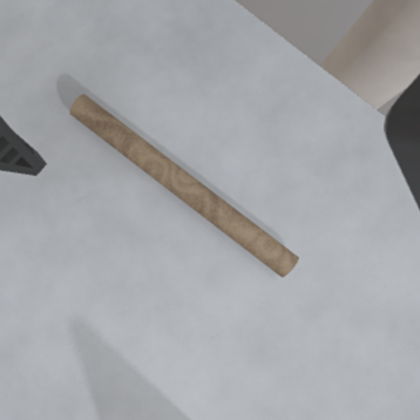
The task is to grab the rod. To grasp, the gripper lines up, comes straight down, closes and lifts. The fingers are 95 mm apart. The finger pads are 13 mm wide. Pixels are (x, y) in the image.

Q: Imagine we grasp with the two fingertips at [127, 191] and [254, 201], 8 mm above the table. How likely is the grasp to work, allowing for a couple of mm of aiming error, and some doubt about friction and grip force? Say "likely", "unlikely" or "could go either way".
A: could go either way
